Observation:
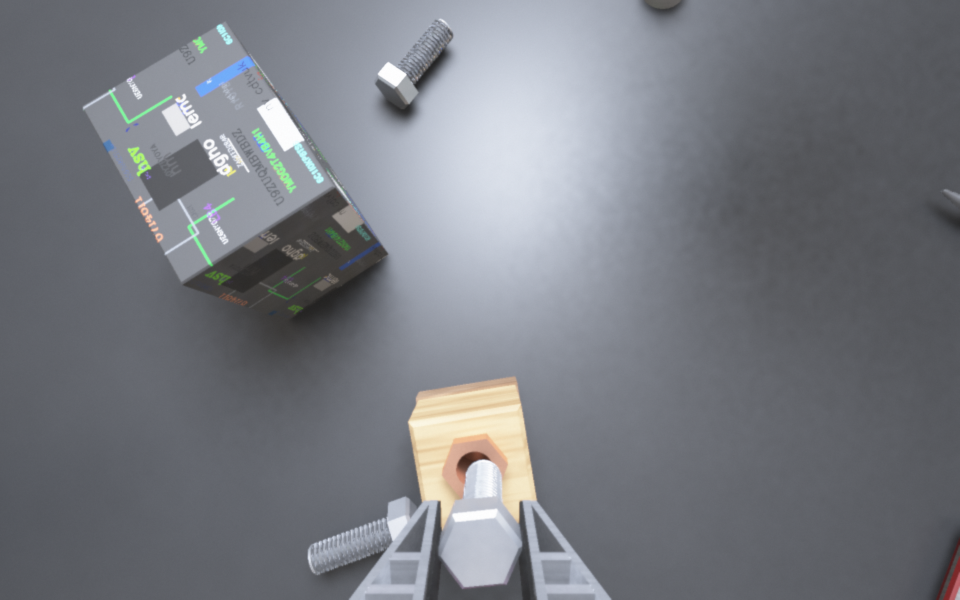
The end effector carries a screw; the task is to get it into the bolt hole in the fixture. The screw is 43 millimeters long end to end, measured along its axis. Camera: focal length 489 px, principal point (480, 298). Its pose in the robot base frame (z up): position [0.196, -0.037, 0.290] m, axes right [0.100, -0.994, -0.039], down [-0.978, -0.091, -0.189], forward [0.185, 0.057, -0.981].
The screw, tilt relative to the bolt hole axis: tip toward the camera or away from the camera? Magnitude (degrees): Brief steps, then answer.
If it were straight, the screw would be seen about 23° from end-on
It's seen about 23° from end-on
Its rear end leans 23 - 23 = 0°
=> 0°
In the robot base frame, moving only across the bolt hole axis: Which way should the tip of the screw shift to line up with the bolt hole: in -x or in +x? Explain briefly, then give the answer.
Move right ≈ -3.0 mm, along [0.10, -0.99, -0.04]
Move away from the camera ≈ 0.9 mm, along [-0.97, -0.09, -0.24]
x: -3.0 × 0.1 + 0.9 × -0.97 = -1.2 mm
=> -x
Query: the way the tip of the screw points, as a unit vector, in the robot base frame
[0.24, 0.03, -0.97]
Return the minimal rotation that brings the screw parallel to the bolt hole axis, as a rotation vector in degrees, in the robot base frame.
[2, 0, 0]
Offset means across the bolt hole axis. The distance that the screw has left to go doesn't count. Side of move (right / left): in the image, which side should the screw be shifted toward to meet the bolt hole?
Left
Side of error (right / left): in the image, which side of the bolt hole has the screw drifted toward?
Right
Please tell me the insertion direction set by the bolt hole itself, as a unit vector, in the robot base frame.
[0.24, 0.06, -0.97]
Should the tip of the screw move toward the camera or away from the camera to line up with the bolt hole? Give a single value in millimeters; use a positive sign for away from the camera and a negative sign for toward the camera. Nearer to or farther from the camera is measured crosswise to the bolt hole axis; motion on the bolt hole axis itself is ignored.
0.9
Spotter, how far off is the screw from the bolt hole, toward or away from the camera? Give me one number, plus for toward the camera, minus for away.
+0.9 mm
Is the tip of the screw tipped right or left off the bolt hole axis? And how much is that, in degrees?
Right, 2°
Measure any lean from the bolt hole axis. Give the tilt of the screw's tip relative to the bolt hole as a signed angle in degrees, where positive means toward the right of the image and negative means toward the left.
+2°
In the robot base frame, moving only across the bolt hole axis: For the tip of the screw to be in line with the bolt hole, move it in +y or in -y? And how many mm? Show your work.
Move right ≈ -3.0 mm, along [0.10, -0.99, -0.04]
Move away from the camera ≈ 0.9 mm, along [-0.97, -0.09, -0.24]
y: -3.0 × -0.99 + 0.9 × -0.09 = 2.9 mm
=> +y, 2.9 mm
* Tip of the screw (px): (483, 477)
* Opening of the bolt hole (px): (474, 469)
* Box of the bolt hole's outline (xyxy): [456, 451, 493, 487]
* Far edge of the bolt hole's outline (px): (474, 487)
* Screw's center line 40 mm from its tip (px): (479, 544)
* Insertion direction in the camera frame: [0.00, -0.05, 1.00]
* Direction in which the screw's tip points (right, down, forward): [0.03, -0.05, 1.00]
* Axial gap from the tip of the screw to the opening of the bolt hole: 8.3 mm
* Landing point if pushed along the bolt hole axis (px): (483, 467)
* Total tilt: 2°
